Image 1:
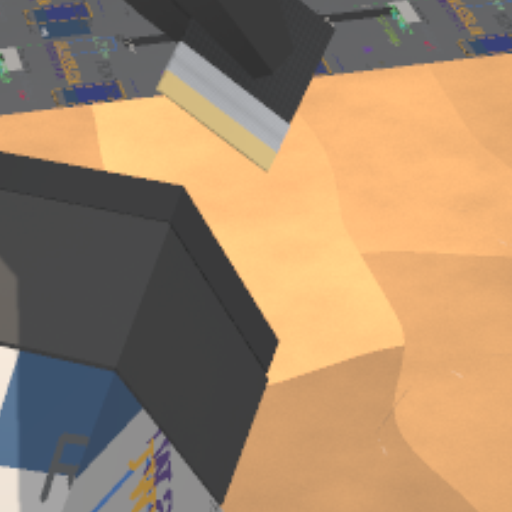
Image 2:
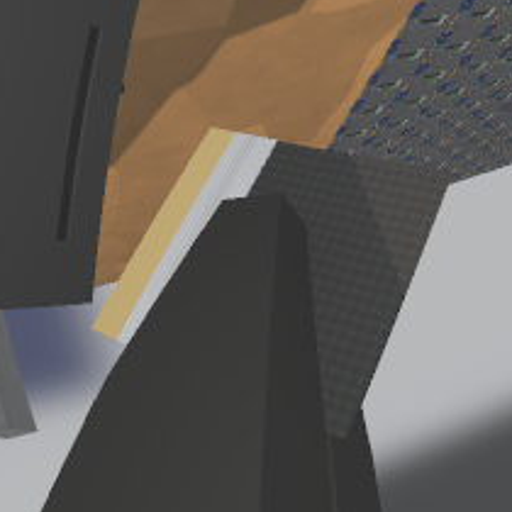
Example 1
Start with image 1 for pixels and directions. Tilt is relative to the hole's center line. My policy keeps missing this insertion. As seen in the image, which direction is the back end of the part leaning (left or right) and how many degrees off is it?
Right, 5 degrees

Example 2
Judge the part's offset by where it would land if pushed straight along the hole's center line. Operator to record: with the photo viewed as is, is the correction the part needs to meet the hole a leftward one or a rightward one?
Rightward

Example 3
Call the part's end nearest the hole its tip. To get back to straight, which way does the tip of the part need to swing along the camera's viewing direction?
Toward the camera

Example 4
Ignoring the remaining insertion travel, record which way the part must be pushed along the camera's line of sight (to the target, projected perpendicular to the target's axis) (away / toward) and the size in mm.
Away, 6.9 mm

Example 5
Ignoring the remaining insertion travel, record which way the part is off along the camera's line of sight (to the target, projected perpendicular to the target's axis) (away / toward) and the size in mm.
Toward, 6.9 mm
